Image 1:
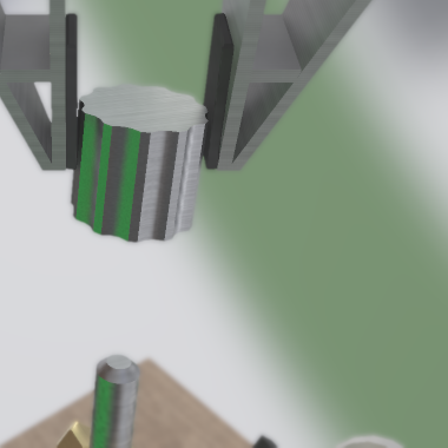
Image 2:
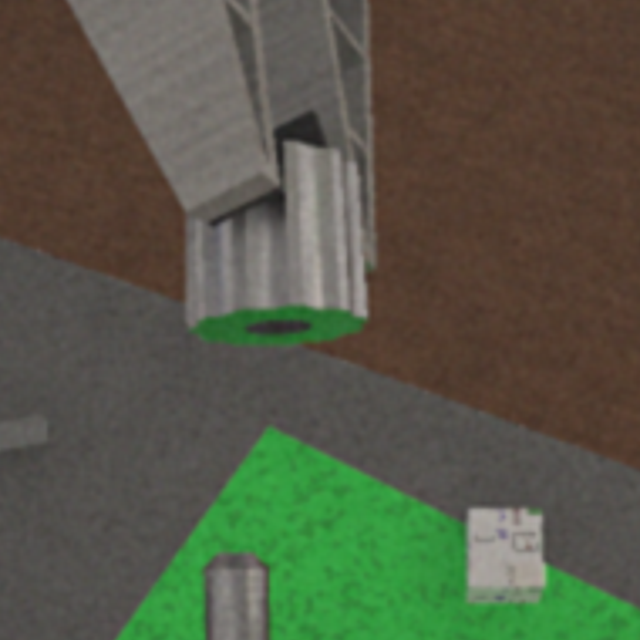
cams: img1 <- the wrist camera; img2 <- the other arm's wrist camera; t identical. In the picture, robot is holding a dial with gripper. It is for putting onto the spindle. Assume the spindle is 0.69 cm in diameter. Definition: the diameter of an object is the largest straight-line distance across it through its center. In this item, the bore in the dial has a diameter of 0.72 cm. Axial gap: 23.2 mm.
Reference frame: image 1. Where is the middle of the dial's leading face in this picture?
[132, 211]
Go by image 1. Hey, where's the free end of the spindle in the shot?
[118, 361]
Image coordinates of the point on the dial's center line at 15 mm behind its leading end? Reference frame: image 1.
[142, 118]
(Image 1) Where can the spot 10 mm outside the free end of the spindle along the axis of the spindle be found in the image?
[124, 306]
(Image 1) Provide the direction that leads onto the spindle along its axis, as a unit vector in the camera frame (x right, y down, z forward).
[-0.06, 0.92, 0.39]
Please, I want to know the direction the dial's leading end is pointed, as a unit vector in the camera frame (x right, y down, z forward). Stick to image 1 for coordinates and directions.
[-0.07, 0.91, 0.41]
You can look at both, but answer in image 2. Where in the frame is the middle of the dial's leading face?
[278, 327]
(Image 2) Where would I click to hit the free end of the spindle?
[235, 553]
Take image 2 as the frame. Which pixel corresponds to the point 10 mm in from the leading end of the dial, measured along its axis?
[274, 236]
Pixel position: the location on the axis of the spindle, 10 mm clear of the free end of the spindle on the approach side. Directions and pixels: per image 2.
[233, 457]
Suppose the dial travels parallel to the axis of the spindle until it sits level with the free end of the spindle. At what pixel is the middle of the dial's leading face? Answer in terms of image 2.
[282, 552]
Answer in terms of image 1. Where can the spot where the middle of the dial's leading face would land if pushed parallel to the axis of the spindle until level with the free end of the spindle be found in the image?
[119, 339]
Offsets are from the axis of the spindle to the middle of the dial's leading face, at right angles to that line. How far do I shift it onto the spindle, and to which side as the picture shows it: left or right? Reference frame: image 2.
4.8 mm to the left
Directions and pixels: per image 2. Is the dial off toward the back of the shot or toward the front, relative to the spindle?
Toward the front
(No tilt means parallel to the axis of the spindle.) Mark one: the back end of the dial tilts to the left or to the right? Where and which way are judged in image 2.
left
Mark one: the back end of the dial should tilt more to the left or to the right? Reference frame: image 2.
right
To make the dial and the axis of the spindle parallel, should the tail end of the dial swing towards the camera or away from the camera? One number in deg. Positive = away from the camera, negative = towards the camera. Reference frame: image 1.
2
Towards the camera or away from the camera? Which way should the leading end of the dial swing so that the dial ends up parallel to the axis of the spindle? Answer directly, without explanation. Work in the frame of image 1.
Towards
